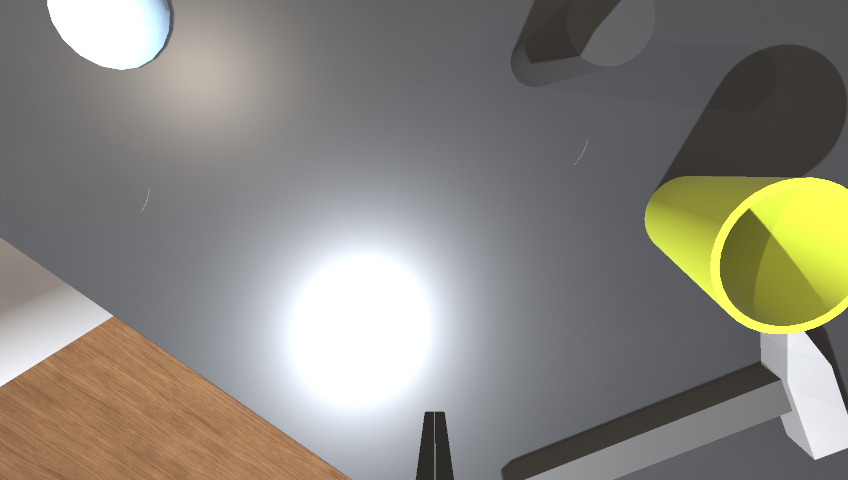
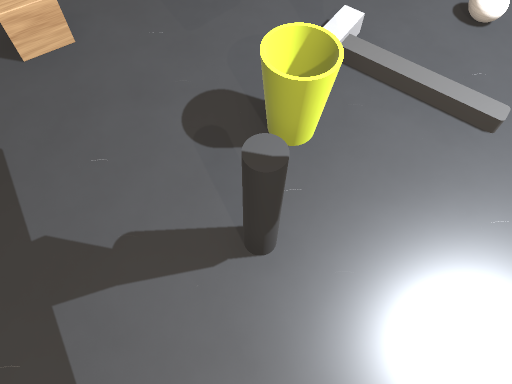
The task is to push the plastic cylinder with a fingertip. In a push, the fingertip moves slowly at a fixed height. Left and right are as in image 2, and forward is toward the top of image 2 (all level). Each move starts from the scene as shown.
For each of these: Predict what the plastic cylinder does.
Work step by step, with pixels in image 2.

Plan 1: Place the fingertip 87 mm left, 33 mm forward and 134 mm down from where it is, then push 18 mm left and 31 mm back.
Center of mass: [262, 204]
Path: [289, 169] to [264, 206]
The push is 52 mm up, and the edge of the base is 13 mm past the center of mass.
Tipping takes table friction over about 0.2, and most tables have more.
Answer: It starts to tip over.

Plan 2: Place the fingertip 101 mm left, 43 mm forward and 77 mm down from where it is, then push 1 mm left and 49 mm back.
Center of mass: [262, 204]
Path: [274, 104] to [274, 172]
The push is 109 mm up, and the edge of the base is 13 mm past the center of mass.
Tipping takes table friction over about 0.1, and most tables have more.
Answer: It starts to tip over.
